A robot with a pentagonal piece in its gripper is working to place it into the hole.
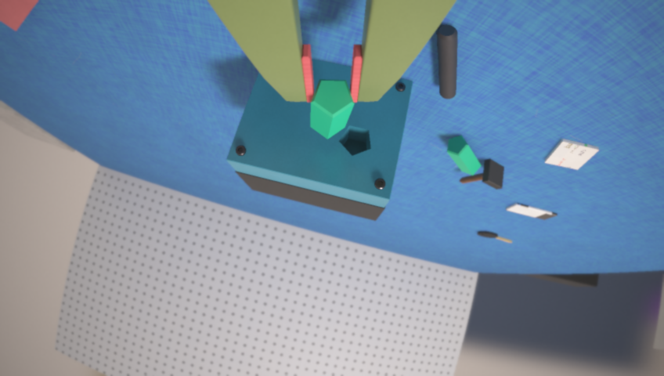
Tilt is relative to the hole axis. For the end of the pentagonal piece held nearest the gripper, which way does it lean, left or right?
right
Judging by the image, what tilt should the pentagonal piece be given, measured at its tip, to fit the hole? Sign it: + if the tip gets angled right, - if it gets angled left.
5°
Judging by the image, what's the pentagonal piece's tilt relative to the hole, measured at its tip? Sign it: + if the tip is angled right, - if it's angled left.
-5°
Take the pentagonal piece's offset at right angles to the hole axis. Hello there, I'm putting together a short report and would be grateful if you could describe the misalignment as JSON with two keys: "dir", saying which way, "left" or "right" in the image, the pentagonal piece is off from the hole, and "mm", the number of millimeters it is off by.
{"dir": "left", "mm": 12.3}
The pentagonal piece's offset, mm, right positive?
-12.3 mm
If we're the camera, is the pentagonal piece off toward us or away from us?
away from us
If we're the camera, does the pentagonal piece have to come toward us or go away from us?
toward us
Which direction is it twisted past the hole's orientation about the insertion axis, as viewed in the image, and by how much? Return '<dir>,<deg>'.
counterclockwise,14
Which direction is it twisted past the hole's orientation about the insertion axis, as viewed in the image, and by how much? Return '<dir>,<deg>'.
counterclockwise,14
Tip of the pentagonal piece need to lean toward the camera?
Yes
